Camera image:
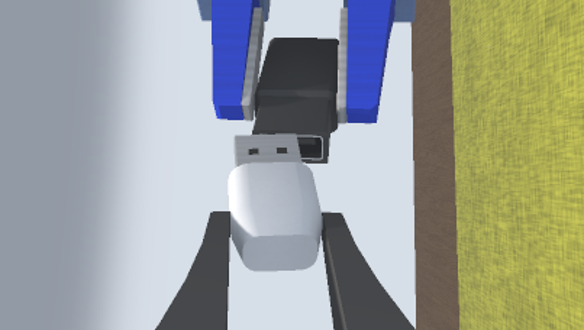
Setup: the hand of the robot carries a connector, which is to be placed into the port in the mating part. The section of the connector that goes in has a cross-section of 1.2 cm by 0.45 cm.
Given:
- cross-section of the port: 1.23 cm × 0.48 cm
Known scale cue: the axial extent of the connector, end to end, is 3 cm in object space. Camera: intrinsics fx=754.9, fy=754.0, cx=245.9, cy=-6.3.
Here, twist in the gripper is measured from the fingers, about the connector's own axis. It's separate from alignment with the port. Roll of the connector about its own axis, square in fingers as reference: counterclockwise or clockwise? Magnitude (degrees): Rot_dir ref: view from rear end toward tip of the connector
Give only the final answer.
0.4° counterclockwise

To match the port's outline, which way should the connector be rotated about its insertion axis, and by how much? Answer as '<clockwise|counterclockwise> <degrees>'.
counterclockwise 3.5

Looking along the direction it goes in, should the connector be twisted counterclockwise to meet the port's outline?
Yes.

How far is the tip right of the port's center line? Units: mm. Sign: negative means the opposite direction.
-4.9

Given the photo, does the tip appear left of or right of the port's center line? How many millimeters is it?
4.9 mm left

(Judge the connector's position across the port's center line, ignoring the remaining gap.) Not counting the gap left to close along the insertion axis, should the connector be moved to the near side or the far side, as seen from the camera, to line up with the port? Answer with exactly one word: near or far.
far

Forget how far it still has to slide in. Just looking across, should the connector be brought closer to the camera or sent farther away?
farther away

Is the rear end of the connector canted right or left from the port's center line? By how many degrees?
11.8° right

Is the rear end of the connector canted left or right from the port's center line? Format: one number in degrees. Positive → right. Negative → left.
+11.8

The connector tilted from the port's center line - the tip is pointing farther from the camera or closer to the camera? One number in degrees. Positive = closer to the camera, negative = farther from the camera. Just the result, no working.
+0.7

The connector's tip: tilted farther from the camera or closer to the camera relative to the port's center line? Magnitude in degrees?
0.7° closer
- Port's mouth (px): (290, 146)
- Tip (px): (265, 143)
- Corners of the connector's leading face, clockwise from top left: (234, 134), (296, 132), (295, 152), (234, 154)
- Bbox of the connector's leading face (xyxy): [234, 132, 296, 154]
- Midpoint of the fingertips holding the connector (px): (275, 220)
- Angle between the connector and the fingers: 7.1°
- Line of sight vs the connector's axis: 35.0°
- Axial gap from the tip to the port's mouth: 1.8 mm
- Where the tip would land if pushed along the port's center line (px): (266, 138)
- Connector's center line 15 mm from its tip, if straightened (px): (254, 189)
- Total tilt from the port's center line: 11.8°
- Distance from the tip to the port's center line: 4.9 mm
